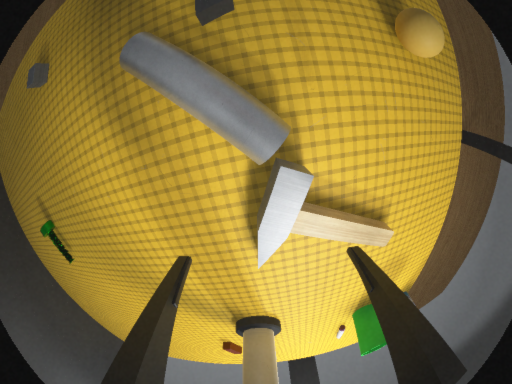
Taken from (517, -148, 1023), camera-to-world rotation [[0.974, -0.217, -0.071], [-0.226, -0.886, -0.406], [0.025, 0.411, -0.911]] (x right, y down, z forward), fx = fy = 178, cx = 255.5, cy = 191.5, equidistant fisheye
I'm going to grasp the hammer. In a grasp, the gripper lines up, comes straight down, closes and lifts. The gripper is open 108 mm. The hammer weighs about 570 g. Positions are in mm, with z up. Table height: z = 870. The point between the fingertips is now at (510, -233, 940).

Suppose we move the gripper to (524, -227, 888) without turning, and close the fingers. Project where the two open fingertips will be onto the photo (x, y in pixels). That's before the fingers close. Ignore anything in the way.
(219, 209) and (336, 203)

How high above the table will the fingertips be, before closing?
18 mm

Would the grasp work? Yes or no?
Yes
